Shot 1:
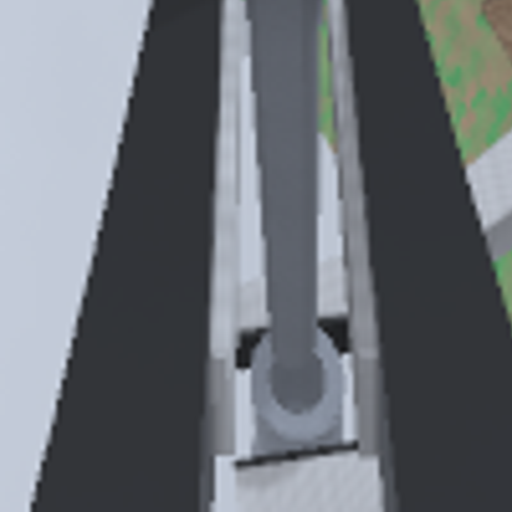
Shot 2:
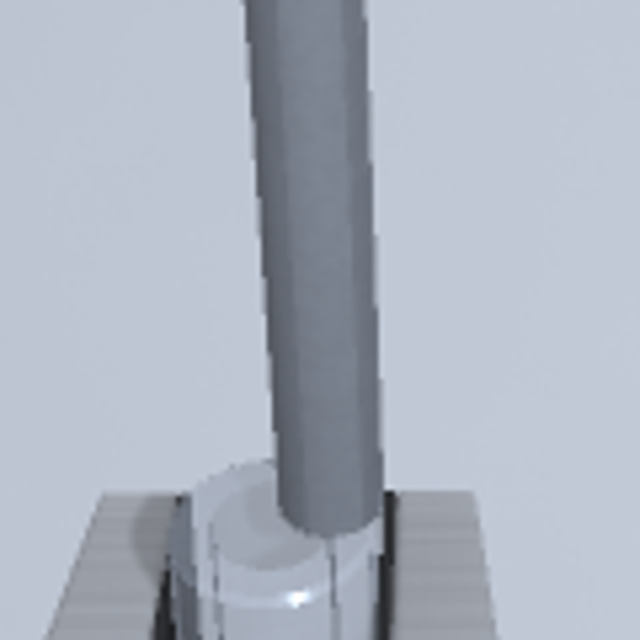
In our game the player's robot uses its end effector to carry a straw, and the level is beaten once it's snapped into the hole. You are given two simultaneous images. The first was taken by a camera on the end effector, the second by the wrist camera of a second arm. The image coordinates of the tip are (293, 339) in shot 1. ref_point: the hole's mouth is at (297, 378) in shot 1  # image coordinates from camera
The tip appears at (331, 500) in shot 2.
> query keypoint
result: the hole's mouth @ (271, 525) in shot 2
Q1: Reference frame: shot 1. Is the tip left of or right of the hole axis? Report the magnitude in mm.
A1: 0.3 mm left
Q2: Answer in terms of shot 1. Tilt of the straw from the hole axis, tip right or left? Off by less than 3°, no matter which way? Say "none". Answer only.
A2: none
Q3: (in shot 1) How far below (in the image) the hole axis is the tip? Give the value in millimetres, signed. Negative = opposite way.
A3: -3.4
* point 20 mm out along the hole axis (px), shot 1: (296, 333)
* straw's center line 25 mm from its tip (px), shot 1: (291, 278)
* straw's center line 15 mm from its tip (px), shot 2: (319, 281)
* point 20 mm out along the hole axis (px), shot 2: (250, 232)
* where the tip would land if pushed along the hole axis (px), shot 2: (332, 525)
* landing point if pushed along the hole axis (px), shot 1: (293, 343)
